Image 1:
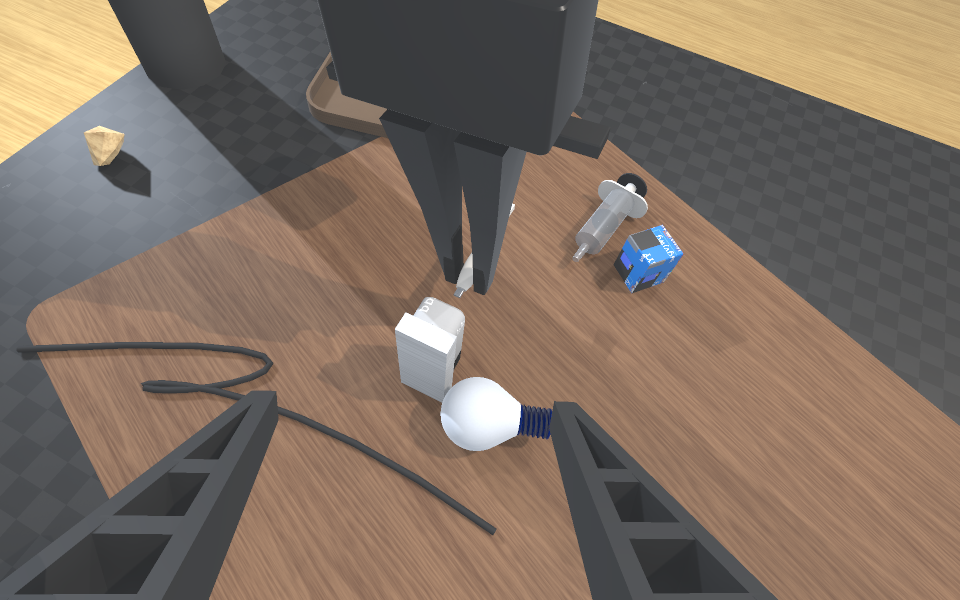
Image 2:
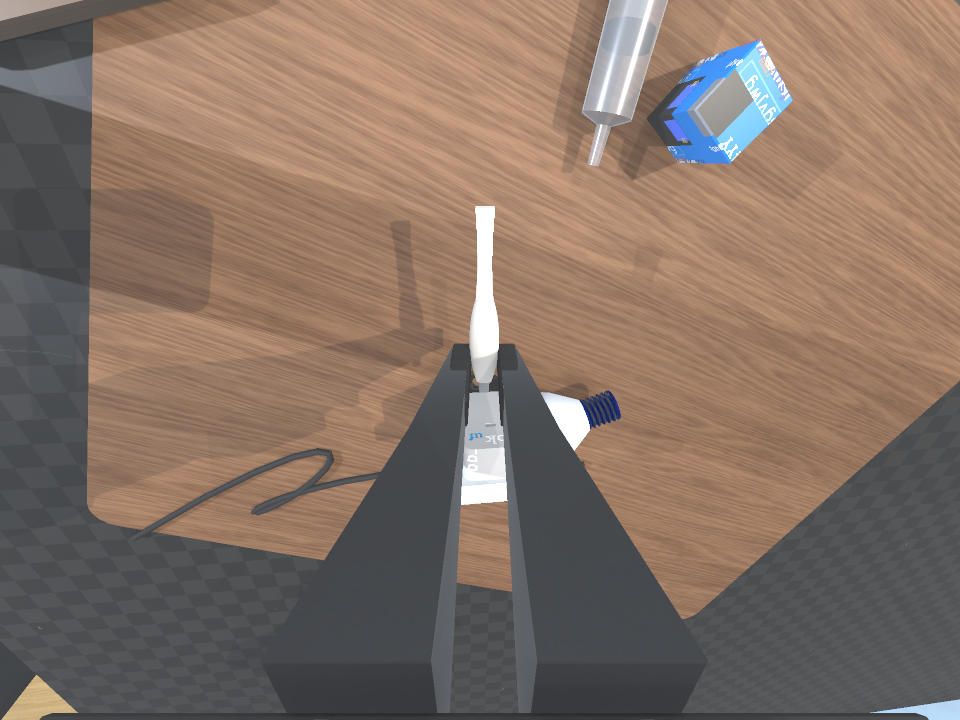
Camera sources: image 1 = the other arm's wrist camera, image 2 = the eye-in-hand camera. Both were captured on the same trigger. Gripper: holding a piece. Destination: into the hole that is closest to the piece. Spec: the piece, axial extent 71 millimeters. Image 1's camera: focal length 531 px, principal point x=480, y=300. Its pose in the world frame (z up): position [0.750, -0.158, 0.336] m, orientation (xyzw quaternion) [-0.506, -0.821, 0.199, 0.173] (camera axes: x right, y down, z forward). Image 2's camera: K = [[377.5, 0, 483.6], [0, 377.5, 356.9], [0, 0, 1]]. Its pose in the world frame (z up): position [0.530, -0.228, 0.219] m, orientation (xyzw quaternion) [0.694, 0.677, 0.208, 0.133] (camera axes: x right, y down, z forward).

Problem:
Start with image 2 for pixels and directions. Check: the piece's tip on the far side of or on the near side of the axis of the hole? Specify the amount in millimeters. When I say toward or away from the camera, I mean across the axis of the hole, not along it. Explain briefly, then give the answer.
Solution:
Image 2: tip at x=484, y=391, hole at x=490, y=424
Image 1: tip at x=456, y=296, hole at x=447, y=318
Let g be the gap along the axis, d the offset away from image 2's camera, and s the offset to the right in image 2
s ≈ -2.7 mm
In image 2 it looks 13.4 mm out along the axis: 0.79 g + 0.62 d + 0.01 s = 13.4
In image 1 it looks 12.6 mm out along the axis: 0.9 g - 0.41 d + 0.14 s = 12.6
Solving: g = 15.4 mm, d = 2.1 mm
=> far side, 2.1 mm

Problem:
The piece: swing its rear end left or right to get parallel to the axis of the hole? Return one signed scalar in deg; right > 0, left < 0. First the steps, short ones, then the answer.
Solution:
Tip at x=484, y=391
50 mm back along its center line: x=484, y=271
If it were straight, that would be at x=484, y=269
The difference has a component of 0.5 px right
At about 2.9 px/mm, that's 0.5 / 2.9 = 0.2 mm
Its rear end leans asin(0.2 / 50) = 0° that way
=> 0

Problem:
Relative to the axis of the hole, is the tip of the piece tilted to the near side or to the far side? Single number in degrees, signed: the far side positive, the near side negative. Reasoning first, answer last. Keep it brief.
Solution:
If it were straight, the piece would be seen about 57° from end-on
It's seen about 55° from end-on
Its rear end leans 57 - 55 = 2° to the near side, so its tip points to the far side
=> 2

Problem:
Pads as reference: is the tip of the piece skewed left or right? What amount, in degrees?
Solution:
0°
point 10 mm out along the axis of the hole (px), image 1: x=456, y=303
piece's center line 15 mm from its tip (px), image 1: x=469, y=275
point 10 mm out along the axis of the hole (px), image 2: x=490, y=405
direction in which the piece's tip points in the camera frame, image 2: [0.00, 0.87, 0.50]
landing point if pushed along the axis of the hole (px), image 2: x=483, y=421
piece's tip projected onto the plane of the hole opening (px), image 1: x=443, y=318

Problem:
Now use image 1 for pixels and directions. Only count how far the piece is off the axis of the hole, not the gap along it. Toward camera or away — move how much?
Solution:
3.0 mm toward the camera.
